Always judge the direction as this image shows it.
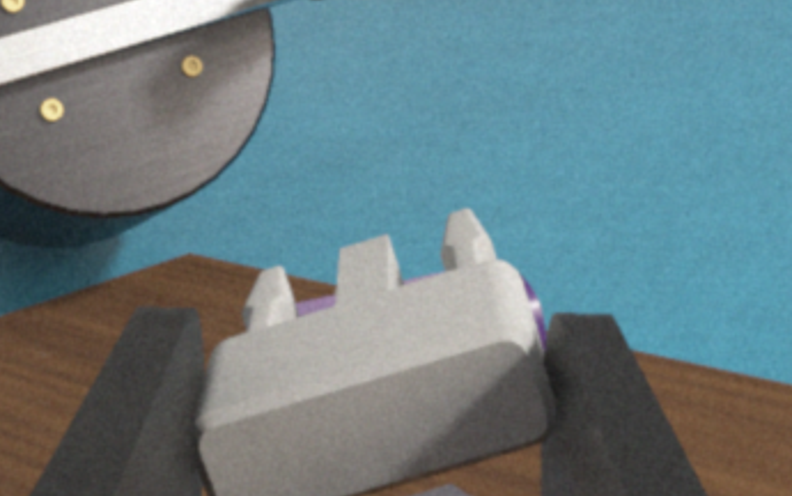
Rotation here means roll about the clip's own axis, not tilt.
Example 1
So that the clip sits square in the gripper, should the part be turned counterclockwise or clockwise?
clockwise
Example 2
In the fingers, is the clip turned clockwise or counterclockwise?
counterclockwise
